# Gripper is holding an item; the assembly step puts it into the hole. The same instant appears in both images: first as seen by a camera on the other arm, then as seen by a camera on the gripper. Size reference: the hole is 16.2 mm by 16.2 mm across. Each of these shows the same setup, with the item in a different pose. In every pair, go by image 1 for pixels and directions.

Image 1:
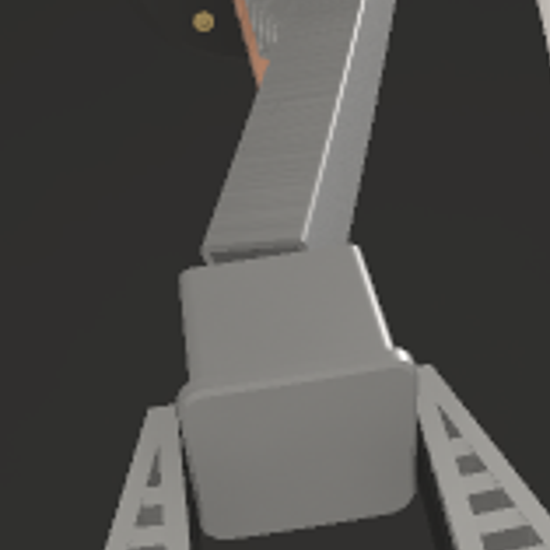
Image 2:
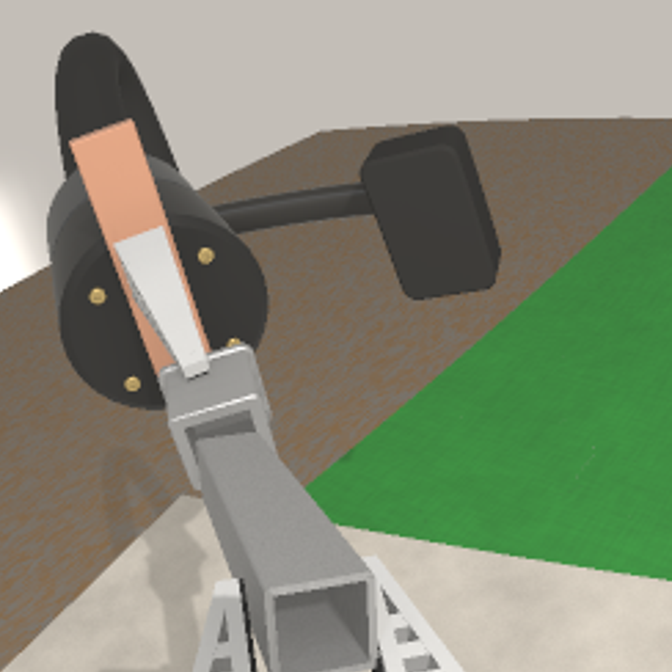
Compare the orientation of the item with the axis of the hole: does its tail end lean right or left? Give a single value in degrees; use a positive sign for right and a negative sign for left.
+21
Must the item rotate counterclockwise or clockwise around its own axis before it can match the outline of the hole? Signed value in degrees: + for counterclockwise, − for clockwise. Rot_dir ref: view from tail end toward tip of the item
+12
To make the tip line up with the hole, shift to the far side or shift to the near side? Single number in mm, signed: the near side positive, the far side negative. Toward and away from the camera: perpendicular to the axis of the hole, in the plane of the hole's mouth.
0
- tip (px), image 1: (266, 282)
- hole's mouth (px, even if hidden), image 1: (276, 324)
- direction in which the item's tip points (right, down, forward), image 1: [-0.28, 0.63, -0.72]

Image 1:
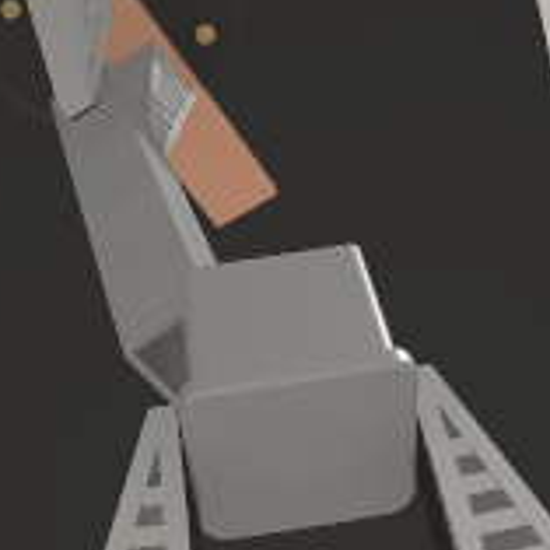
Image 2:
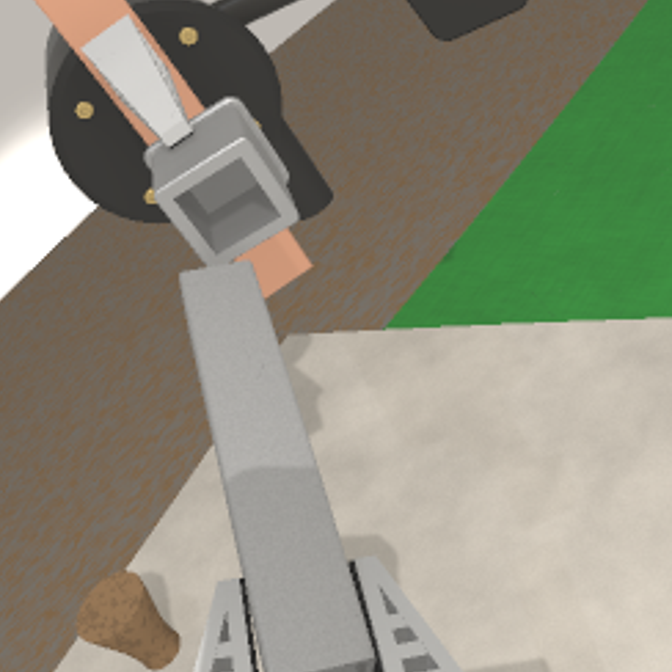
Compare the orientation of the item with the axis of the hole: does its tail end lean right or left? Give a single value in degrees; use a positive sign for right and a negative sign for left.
-10
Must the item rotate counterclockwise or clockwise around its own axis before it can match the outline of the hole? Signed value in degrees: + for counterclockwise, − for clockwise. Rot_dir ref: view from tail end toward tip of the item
+25
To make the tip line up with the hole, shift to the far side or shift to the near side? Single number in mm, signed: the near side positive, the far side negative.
+10
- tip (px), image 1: (193, 354)
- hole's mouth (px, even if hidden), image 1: (276, 324)
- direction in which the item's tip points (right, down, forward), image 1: [0.22, 0.46, -0.86]

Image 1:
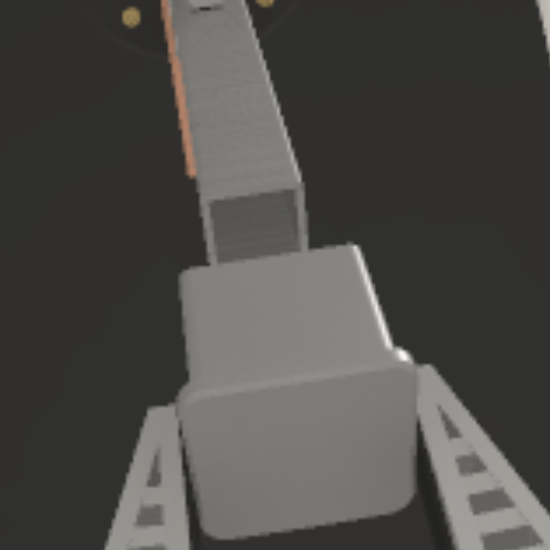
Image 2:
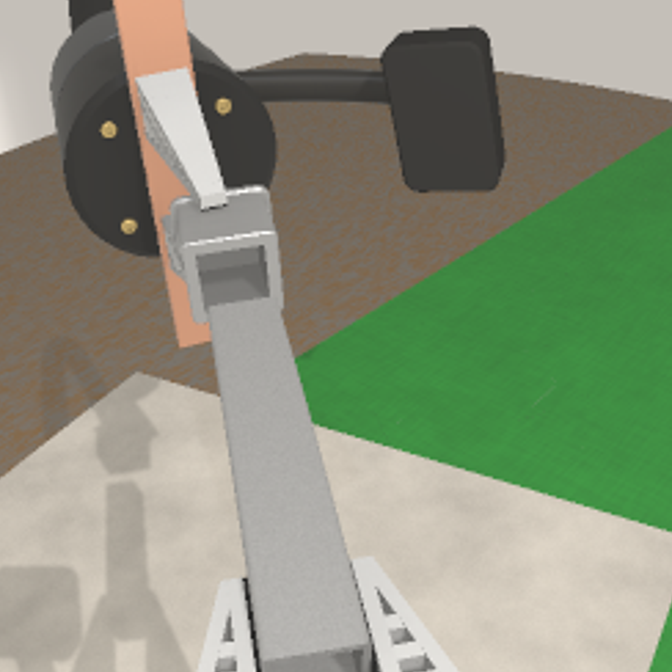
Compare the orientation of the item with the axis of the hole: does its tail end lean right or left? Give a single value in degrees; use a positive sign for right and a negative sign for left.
0
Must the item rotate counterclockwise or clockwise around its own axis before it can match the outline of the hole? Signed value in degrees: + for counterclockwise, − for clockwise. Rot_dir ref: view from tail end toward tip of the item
0
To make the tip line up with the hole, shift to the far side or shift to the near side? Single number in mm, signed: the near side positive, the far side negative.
0
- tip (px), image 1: (256, 230)
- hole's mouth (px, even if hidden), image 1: (276, 324)
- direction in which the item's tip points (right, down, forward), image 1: [0.05, 0.51, -0.86]
